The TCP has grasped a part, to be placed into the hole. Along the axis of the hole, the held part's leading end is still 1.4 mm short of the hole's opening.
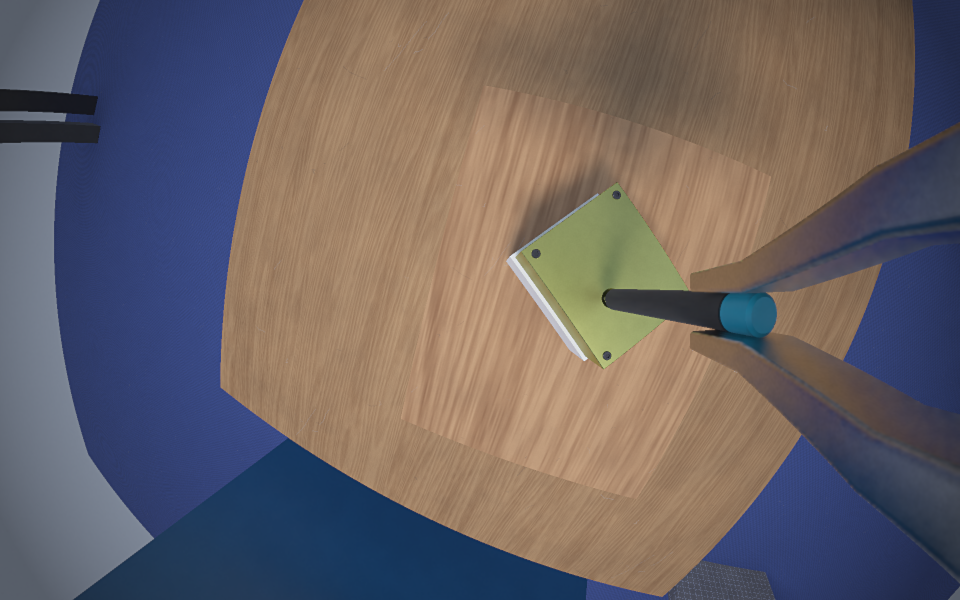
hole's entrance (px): (611, 298)
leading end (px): (604, 298)
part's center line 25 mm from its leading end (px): (620, 300)
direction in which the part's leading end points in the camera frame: [0.02, -0.01, 1.00]
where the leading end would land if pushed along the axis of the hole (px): (603, 298)
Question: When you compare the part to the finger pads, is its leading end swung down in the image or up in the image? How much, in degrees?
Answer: 0.0°
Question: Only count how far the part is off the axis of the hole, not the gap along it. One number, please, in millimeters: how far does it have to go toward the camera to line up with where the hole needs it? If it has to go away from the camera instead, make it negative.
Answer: -4.3 mm
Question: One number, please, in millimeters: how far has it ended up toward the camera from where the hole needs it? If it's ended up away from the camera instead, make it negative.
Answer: +4.3 mm
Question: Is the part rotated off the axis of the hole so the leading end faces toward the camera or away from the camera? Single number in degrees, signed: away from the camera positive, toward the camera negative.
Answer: 0.0
